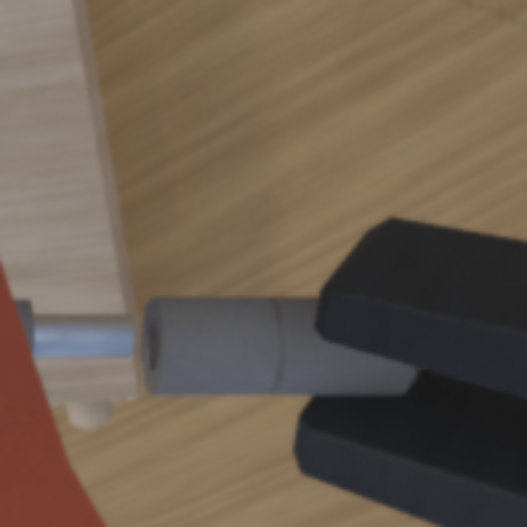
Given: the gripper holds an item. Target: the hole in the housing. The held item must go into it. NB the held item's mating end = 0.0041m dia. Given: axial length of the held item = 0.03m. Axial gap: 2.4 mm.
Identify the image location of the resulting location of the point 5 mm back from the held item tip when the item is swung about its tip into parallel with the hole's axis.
[76, 336]

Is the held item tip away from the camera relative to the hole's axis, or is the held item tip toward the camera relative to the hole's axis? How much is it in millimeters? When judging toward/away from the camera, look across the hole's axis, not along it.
Toward, 1.4 mm

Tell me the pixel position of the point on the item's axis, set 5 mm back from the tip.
[76, 336]

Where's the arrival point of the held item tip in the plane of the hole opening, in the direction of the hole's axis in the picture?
[155, 336]

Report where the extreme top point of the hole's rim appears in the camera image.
[152, 321]

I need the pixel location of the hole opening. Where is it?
[152, 346]

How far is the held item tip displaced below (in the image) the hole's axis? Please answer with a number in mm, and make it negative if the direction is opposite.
-0.9

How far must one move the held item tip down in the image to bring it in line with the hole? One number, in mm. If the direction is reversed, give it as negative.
0.9

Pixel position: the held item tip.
[130, 336]
